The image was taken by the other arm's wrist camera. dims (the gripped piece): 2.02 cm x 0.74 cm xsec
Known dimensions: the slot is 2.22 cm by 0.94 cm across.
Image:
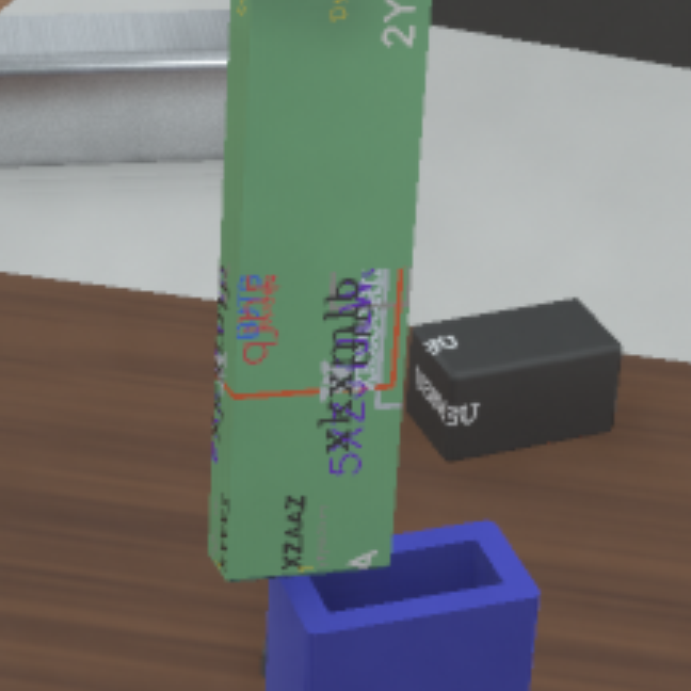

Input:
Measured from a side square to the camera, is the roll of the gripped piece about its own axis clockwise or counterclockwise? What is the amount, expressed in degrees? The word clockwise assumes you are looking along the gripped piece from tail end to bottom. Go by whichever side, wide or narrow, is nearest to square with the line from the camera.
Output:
20° counterclockwise
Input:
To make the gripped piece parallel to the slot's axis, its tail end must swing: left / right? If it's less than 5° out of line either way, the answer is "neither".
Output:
neither
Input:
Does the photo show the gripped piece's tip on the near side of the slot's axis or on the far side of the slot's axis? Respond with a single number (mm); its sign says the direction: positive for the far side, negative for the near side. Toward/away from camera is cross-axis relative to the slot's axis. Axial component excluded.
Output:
-3.6
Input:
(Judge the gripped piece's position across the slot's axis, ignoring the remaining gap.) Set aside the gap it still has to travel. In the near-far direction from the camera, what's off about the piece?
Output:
It's too near the camera.
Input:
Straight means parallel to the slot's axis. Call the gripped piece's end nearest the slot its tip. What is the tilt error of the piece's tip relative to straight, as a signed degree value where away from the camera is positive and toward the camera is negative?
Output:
-11°
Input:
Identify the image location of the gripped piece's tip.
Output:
(298, 564)
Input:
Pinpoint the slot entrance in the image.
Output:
(404, 575)
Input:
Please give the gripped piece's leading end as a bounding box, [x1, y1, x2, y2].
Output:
[214, 547, 382, 582]
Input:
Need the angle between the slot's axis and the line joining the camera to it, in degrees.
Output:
54
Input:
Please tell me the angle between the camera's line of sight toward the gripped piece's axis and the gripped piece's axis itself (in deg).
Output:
65
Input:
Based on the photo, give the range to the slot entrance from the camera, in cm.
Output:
30.1 cm
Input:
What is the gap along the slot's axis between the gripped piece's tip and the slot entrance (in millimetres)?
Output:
3.4
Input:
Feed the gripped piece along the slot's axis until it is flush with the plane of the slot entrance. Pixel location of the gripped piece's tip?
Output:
(297, 587)
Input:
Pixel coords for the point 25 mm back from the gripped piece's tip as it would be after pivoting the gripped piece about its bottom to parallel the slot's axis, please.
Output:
(305, 383)
